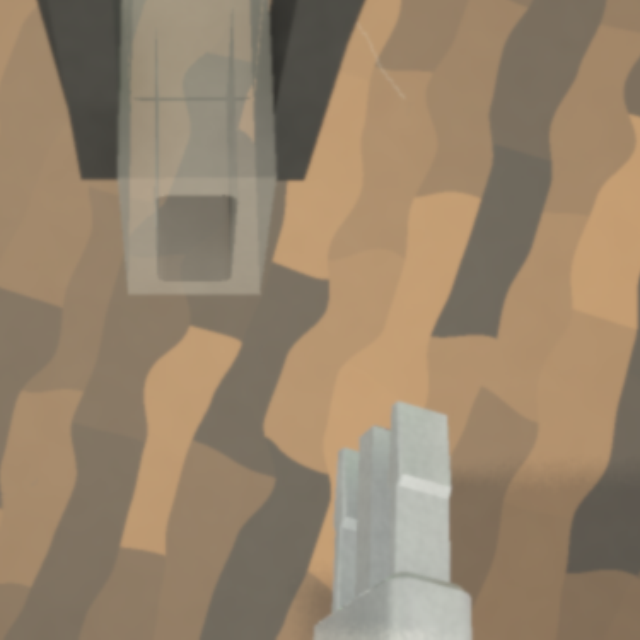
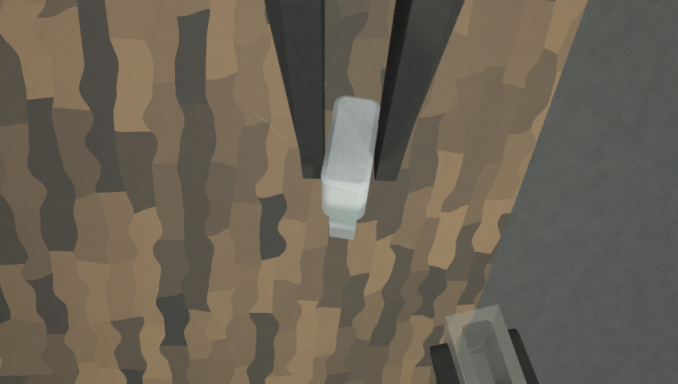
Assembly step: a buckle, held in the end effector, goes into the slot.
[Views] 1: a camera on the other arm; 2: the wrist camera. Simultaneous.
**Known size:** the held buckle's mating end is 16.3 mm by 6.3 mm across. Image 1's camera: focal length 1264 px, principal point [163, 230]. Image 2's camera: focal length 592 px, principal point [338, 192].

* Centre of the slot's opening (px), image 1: [195, 241]
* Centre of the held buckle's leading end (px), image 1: [390, 434]
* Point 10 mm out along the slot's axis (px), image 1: [196, 349]
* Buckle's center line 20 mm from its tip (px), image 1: [388, 604]
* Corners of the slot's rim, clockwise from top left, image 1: [154, 195], [238, 194], [230, 281], [157, 281]
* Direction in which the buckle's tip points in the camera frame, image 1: [0.12, -0.80, 0.59]
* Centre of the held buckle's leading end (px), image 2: [345, 210]
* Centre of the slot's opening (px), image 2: [487, 358]
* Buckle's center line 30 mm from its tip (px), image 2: [350, 156]
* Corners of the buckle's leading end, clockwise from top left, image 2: [338, 182], [362, 186], [354, 240], [328, 236]
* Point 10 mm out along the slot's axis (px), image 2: [492, 345]
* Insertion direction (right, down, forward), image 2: [0.12, 0.51, 0.85]
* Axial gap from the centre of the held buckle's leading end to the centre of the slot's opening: 4.0 mm
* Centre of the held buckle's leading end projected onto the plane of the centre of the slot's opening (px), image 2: [347, 218]
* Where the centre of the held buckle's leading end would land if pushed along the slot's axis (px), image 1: [388, 401]

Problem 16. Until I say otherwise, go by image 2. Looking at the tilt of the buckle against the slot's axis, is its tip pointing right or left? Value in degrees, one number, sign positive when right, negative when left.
-8

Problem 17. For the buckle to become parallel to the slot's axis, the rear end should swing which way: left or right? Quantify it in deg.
Left, 8°

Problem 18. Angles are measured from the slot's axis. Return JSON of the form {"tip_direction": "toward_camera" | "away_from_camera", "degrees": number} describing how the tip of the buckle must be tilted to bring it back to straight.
{"tip_direction": "toward_camera", "degrees": 8}

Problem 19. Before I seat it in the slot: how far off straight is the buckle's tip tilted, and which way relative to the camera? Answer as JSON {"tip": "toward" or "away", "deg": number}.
{"tip": "away", "deg": 8}

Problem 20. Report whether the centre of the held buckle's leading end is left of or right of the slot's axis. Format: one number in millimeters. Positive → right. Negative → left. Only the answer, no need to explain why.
-31.1

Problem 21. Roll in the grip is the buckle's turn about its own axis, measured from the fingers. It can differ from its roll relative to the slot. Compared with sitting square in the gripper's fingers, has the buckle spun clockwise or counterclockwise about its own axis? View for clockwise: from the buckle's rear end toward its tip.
Clockwise

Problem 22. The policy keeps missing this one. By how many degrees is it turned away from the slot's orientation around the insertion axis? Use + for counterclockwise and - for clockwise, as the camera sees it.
-20°

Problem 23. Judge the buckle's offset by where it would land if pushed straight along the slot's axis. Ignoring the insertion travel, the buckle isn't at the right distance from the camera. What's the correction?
Bring it closer to the camera.

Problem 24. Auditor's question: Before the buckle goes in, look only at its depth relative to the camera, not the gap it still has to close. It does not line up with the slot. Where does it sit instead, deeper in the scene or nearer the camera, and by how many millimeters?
Deeper in the scene, 36.4 mm
